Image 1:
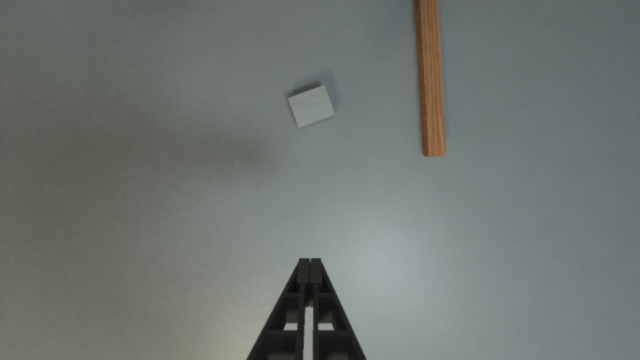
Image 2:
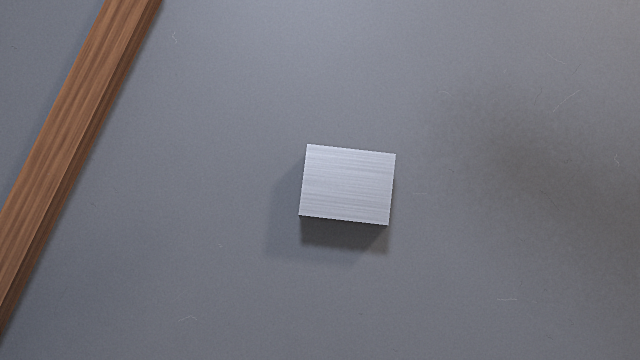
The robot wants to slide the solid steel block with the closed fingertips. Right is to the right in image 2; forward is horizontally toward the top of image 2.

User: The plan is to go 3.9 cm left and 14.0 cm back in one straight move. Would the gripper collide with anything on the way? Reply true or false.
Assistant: false
